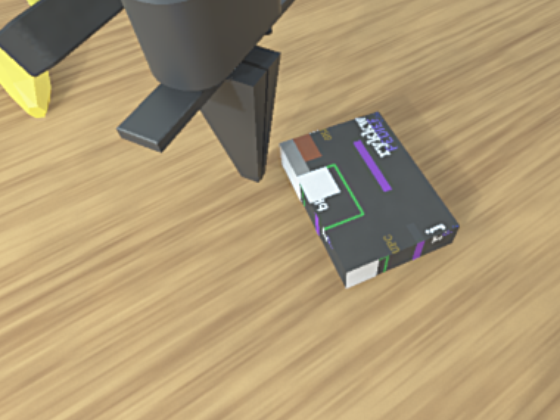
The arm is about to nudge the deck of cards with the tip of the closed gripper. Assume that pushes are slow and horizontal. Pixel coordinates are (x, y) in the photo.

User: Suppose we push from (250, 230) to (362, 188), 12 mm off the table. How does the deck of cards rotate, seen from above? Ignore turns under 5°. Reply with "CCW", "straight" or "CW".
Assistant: straight
